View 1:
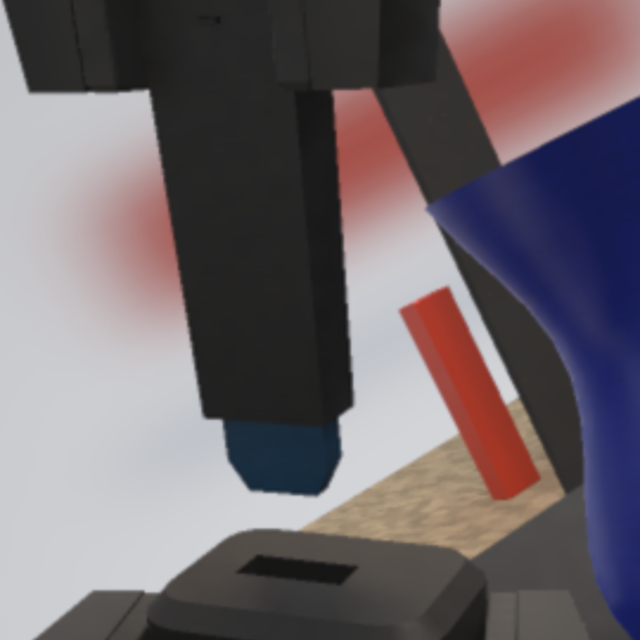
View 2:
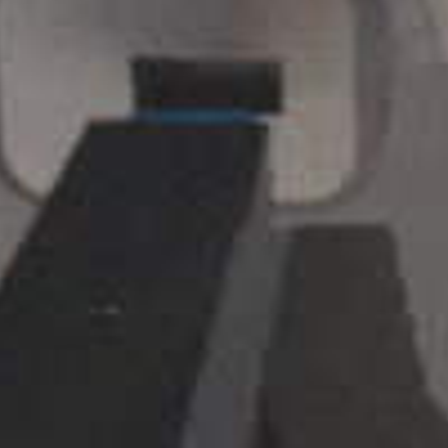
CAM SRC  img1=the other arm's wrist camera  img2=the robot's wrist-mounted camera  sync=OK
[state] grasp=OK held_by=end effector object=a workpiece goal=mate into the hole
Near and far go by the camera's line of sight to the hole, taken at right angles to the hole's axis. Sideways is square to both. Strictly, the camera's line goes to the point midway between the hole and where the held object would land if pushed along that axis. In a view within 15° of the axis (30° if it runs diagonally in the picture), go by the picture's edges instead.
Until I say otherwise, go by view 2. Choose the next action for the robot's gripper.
It's lined up and straight, so push it straight in.
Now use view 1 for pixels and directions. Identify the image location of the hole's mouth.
(297, 569)
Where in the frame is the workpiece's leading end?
(288, 489)
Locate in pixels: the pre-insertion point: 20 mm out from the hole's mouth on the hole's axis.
(268, 306)
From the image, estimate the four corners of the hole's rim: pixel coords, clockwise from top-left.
(234, 572), (257, 554), (359, 566), (340, 585)
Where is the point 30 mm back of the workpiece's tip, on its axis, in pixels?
(237, 43)
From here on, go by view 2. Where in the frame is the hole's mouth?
(207, 86)
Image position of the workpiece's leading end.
(195, 128)
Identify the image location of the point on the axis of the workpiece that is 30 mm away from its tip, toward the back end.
(110, 368)
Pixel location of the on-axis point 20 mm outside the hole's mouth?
(156, 215)
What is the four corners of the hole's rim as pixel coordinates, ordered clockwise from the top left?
(129, 56), (283, 58), (284, 117), (132, 114)
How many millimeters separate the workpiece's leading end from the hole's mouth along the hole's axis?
6 mm
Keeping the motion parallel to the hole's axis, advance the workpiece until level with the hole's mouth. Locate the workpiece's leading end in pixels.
(209, 91)
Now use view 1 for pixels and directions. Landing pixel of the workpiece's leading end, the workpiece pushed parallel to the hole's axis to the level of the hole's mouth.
(297, 567)
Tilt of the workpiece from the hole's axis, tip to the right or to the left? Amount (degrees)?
0°
